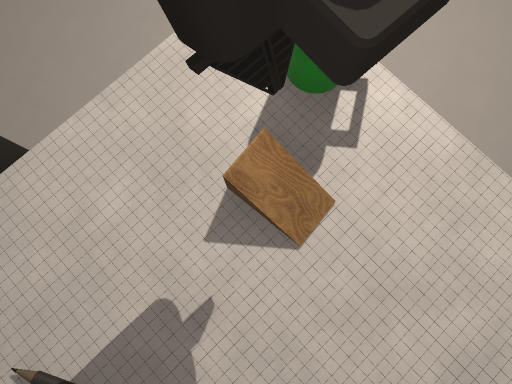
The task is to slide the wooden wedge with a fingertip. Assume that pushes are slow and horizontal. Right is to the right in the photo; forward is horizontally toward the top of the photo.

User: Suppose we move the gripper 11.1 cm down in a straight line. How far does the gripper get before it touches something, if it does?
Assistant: About 8.3 cm
